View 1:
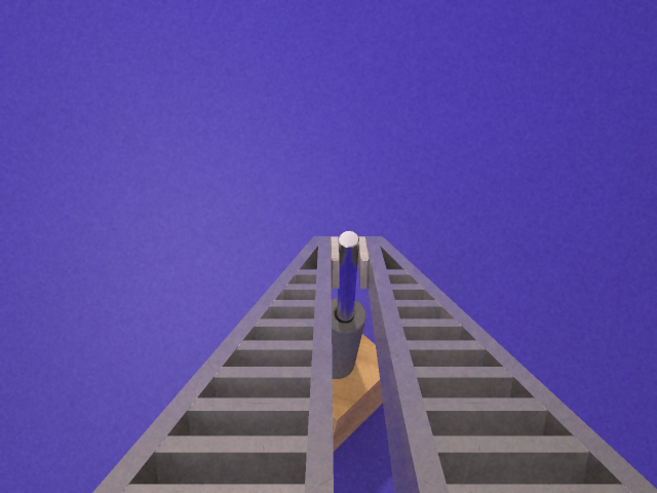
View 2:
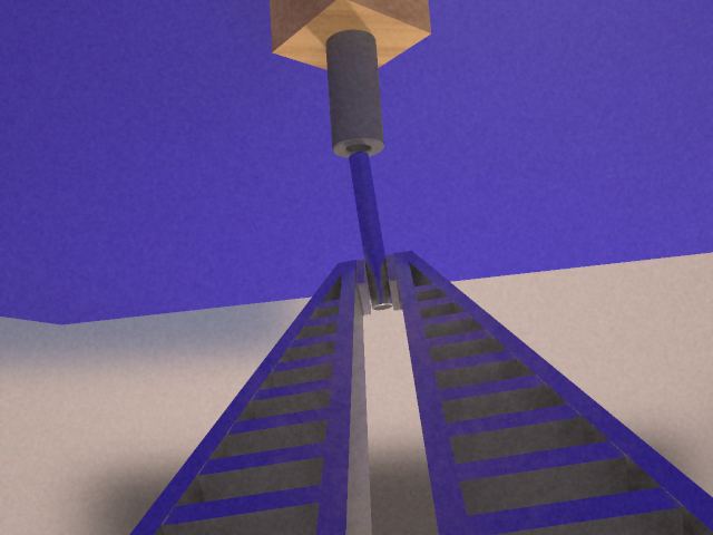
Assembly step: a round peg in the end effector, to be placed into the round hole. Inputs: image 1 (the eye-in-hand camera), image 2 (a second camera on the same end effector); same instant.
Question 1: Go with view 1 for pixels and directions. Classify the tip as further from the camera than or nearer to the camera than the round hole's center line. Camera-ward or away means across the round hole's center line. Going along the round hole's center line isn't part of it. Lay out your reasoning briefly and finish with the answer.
View 1: tip at (345,313), round hole at (344,313)
View 2: tip at (358,156), round hole at (358,149)
Let g be the gap along the axis, d the offset away from view 1's camera, and s the offset to the right in view 1
s ≈ 0.3 mm
In view 1 it looks 0.0 mm out along the axis: 0.56 g + 0.83 d = 0.0
In view 2 it looks 1.6 mm out along the axis: 0.93 g + 0.36 d - 0.04 s = 1.6
Solving: g = 2.3 mm, d = -1.6 mm
Final answer: nearer

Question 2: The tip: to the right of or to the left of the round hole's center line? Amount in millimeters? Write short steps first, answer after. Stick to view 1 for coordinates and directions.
Tip at (345,313), round hole at (344,313)
Gap along the axis ≈ 2.4 mm
Pushed straight in, it lands at (344,318)
Its miss has a component of 0.8 px to the right
Scale that way ≈ 3.27 px/mm
Offset = 0.8 / 3.27 = 0.2 mm
Final answer: 0.2 mm right

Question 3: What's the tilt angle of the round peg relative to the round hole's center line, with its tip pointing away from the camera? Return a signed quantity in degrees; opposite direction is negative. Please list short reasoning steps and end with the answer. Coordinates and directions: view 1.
Tip at (345,313)
30 mm back along its center line: (348,260)
If it were straight, that would be at (357,251)
The difference has a component of 9.4 px nearer to the camera
At about 2.93 px/mm, that's 9.4 / 2.93 = 3.2 mm
Its rear end leans asin(3.2 / 30) = 6° that way, so its tip points further from the camera
Final answer: 6

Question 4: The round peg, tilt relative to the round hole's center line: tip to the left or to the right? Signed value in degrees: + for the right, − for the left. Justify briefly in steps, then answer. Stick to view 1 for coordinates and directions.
Tip at (345,313)
30 mm back along its center line: (348,260)
If it were straight, that would be at (357,251)
The difference has a component of 7.7 px to the left
At about 3.78 px/mm, that's 7.7 / 3.78 = 2.0 mm
Its rear end leans asin(2.0 / 30) = 4° that way, so its tip points to the right
Final answer: 4
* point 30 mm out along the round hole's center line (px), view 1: (356,252)
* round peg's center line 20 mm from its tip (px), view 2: (370,229)
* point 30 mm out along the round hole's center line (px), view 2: (366,263)
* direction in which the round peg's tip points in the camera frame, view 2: [-0.14, -0.95, 0.29]
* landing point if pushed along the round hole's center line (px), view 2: (357,147)
